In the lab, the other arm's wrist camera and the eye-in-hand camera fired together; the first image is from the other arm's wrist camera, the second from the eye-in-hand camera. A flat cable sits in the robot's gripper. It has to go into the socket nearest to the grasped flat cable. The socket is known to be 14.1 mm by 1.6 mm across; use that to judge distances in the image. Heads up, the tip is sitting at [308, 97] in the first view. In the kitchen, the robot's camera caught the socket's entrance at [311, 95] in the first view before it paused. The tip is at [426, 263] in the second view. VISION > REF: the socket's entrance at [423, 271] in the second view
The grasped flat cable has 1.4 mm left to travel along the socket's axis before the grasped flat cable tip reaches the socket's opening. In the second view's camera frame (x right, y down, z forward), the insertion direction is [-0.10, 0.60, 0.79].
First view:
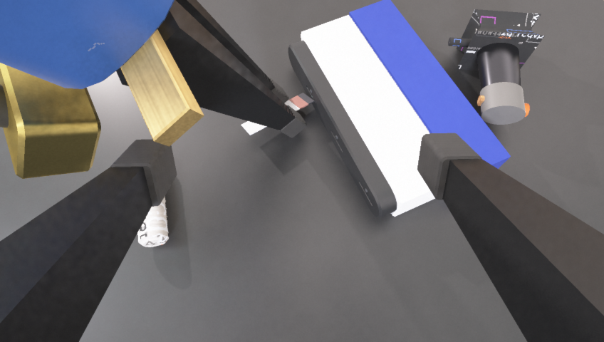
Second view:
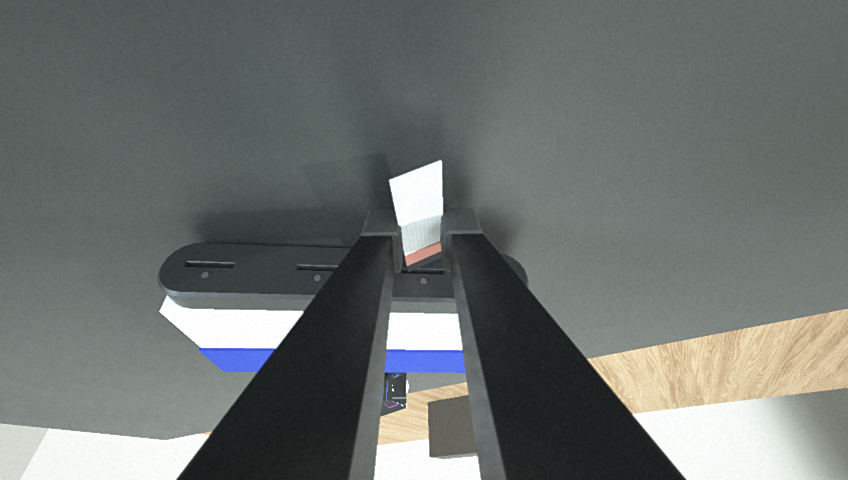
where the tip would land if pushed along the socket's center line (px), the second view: [425, 265]
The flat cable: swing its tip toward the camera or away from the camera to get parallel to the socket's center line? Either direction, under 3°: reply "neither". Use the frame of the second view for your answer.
toward
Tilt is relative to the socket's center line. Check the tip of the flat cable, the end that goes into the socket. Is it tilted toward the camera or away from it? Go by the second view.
Away from it
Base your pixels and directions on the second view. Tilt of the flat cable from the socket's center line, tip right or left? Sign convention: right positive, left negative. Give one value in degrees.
8
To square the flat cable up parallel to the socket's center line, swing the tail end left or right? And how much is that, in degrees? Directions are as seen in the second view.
right, 8°
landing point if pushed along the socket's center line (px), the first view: [310, 96]
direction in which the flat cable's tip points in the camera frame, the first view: [0.84, -0.48, 0.24]
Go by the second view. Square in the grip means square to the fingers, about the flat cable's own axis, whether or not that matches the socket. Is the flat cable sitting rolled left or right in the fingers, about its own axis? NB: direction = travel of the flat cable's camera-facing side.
right
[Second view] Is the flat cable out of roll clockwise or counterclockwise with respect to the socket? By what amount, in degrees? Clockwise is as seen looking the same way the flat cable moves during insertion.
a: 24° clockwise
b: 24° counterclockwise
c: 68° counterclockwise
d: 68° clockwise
b
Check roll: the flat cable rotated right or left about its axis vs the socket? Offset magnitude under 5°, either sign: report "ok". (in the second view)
right
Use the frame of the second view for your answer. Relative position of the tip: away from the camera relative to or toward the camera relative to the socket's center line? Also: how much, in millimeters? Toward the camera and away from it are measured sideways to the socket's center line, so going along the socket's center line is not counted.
away, 2.3 mm
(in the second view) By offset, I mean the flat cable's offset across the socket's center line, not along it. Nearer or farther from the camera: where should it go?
nearer
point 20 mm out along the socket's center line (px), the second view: [429, 233]
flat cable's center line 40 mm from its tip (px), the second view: [416, 177]
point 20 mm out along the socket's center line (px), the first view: [279, 107]
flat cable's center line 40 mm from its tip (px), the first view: [249, 128]
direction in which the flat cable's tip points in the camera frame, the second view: [0.06, 0.56, 0.83]
